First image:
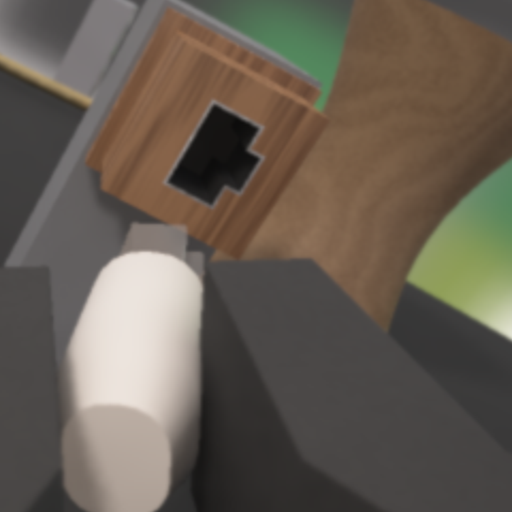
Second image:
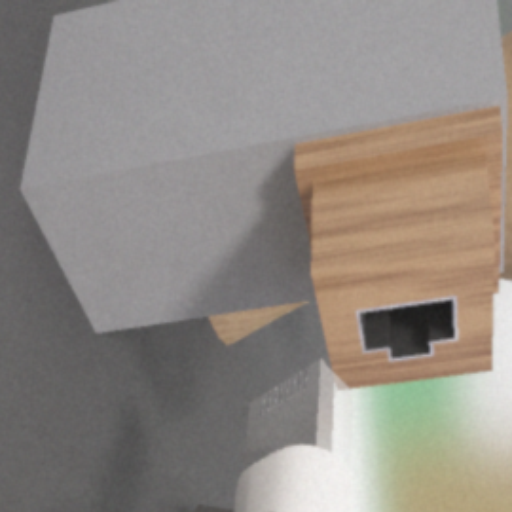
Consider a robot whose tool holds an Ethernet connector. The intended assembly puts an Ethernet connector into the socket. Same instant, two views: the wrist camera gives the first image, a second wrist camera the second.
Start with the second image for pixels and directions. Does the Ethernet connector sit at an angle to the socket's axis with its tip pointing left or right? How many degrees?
1° right
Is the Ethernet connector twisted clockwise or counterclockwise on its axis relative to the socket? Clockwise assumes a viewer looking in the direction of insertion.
Counterclockwise
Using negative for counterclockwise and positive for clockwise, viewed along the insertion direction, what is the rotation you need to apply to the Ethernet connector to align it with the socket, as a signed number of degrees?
+28°
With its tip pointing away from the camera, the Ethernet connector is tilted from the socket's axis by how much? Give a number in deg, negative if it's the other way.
8
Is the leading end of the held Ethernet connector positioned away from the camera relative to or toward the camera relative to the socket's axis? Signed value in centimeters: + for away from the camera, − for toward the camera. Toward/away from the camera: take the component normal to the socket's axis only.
0.10
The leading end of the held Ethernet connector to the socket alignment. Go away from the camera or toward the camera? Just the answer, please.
Toward
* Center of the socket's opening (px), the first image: [212, 155]
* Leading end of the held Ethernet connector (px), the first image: [158, 268]
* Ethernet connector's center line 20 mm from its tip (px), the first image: [144, 332]
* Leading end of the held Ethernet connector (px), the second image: [300, 396]
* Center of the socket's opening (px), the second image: [407, 325]
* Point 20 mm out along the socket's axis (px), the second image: [412, 451]
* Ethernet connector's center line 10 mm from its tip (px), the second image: [296, 453]
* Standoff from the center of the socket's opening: 1.00 cm
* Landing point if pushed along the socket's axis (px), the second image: [301, 336]
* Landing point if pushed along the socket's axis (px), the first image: [154, 240]
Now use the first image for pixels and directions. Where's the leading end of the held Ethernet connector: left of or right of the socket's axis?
Left
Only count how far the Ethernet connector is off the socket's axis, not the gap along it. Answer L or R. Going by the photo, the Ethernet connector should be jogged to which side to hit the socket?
R
